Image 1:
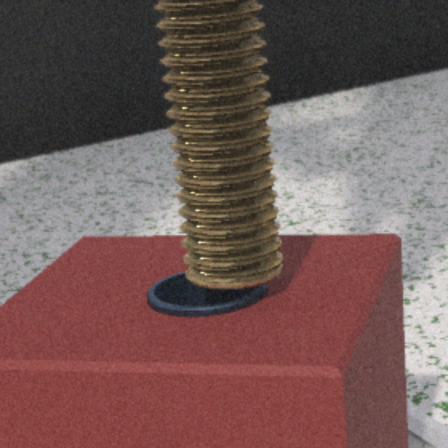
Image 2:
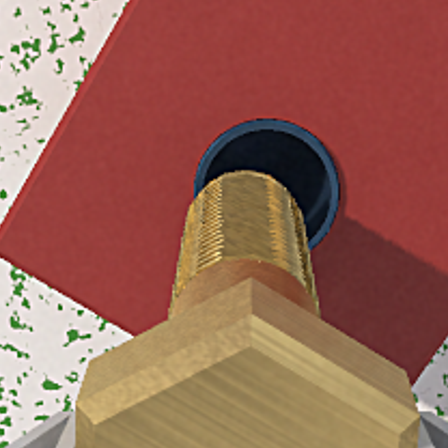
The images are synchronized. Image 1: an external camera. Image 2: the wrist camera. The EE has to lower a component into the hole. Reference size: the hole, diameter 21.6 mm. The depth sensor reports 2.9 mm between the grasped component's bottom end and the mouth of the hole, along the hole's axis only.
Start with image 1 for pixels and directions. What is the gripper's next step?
Move the component 5.9 mm to the left and 2.3 mm further from the camera. Then push it straight in.
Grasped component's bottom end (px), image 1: [234, 274]
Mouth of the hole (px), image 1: [206, 286]
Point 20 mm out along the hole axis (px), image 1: [196, 190]
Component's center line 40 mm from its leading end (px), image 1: [215, 70]
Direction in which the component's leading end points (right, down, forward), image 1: [0.08, 0.91, 0.41]
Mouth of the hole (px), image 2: [266, 194]
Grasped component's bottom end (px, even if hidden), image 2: [244, 228]
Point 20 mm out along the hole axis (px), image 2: [268, 220]
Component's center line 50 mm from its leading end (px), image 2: [244, 311]
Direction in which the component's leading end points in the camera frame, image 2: [0.00, -0.35, 0.94]
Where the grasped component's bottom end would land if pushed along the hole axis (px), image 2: [244, 224]
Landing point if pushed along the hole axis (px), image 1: [236, 287]
